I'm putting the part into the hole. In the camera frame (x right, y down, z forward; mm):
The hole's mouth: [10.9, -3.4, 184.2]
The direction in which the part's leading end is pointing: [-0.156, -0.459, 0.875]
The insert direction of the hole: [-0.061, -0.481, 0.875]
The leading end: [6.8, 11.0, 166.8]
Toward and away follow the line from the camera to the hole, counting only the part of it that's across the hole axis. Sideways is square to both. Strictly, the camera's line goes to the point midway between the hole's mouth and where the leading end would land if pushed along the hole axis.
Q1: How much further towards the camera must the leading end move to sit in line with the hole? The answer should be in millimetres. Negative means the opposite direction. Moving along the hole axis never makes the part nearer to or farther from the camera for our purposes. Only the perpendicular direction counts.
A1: 3
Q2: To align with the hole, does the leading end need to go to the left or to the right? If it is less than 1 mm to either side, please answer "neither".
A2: Right
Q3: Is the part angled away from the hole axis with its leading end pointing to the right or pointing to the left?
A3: Left
